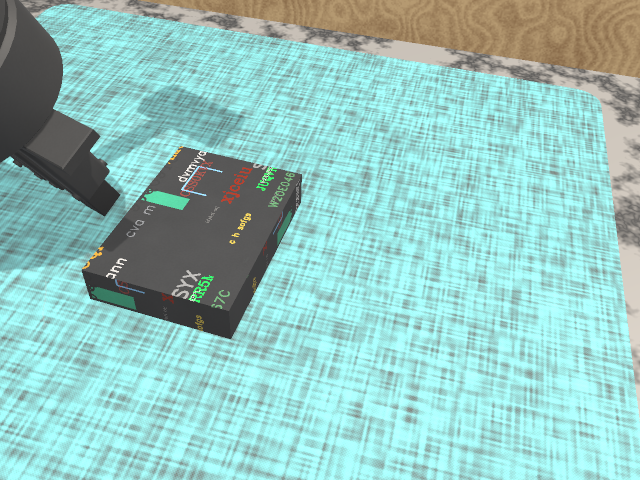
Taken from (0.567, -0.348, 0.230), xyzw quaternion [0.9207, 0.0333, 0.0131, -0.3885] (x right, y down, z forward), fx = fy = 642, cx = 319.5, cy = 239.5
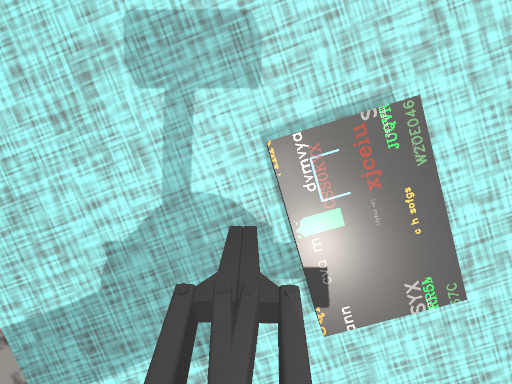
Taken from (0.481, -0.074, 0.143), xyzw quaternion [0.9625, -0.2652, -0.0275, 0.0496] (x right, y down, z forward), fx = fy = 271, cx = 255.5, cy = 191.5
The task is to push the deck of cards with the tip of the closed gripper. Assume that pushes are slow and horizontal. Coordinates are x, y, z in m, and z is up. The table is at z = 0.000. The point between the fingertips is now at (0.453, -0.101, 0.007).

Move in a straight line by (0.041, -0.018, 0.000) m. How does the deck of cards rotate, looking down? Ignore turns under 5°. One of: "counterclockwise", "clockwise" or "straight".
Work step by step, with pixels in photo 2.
The push goes from (243, 236) to (331, 225).
In photo 2, it goes mostly right.
The center of mass is at (361, 218).
The push's line passes through the center of mass.
Pushing right, through the center of mass, slides it with almost no turn.
Answer: straight
